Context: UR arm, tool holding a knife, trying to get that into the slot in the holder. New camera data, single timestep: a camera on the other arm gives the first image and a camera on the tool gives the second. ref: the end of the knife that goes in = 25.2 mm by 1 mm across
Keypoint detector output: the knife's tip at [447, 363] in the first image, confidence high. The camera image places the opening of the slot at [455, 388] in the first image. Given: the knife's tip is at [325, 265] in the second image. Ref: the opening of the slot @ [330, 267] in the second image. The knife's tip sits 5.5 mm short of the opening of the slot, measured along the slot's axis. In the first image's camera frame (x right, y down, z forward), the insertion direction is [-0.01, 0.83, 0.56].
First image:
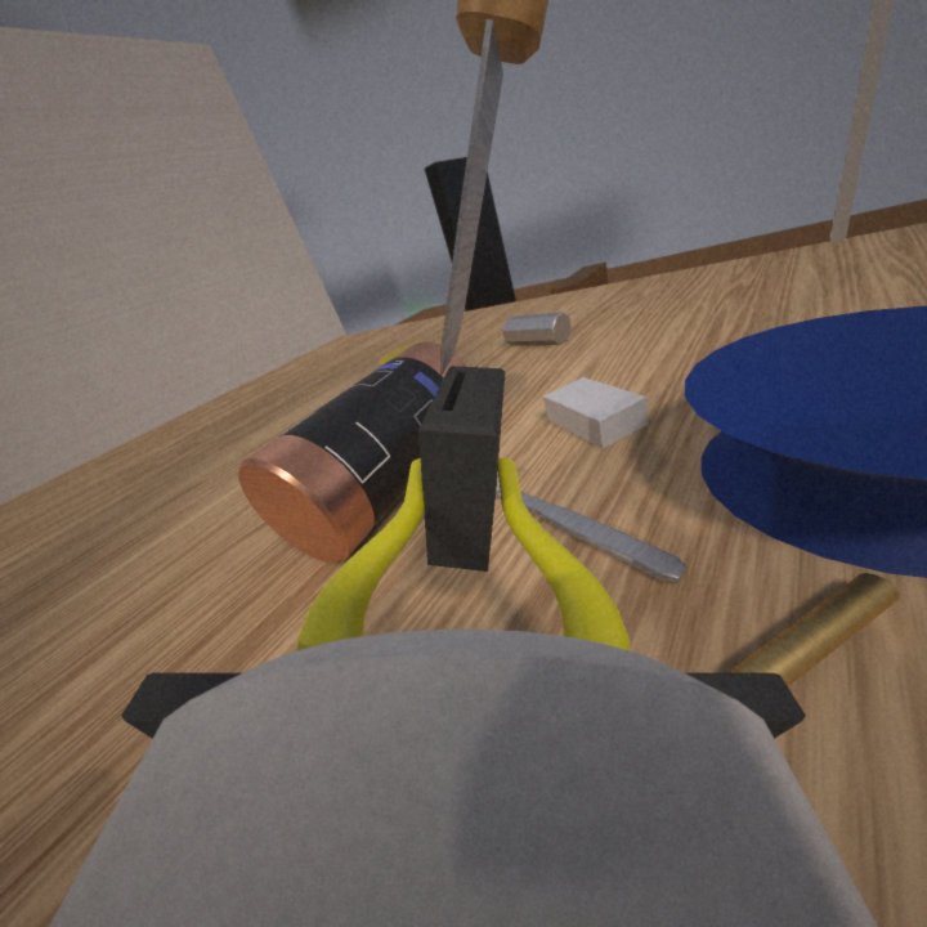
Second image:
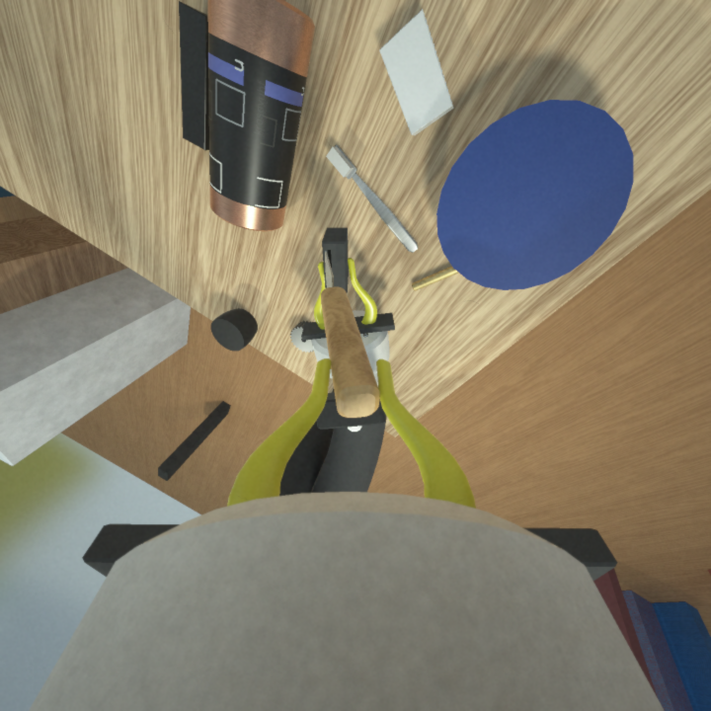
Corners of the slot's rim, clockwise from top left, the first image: [457, 371], [466, 371], [452, 410], [441, 410]
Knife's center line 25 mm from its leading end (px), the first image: [463, 260]
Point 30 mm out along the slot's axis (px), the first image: [455, 262]
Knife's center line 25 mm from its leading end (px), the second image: [328, 277]
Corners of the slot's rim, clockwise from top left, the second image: [327, 249], [330, 249], [332, 284], [329, 284]
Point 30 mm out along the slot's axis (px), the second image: [326, 282]
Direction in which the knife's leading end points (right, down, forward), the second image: [-0.16, -0.58, 0.80]
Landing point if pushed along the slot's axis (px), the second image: [326, 262]
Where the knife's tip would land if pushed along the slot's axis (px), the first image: [448, 382]

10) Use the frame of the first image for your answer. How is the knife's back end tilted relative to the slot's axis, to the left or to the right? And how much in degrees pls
9.4° right

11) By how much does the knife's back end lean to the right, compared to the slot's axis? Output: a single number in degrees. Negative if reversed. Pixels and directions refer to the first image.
9.4

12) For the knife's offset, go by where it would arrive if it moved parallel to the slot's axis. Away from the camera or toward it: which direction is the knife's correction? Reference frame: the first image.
Toward the camera.

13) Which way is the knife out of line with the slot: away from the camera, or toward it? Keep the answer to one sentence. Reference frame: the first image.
It is out of line away from the camera.

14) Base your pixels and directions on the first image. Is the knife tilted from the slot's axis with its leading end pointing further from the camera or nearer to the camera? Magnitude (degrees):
1.5° further

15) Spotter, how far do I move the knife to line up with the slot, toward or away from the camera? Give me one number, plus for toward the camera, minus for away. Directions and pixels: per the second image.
-3 mm

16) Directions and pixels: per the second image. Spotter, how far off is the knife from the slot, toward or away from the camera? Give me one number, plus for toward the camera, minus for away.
+3 mm

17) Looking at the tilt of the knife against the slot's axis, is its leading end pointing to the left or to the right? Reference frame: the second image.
Left

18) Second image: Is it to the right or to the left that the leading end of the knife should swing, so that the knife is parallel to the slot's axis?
Right
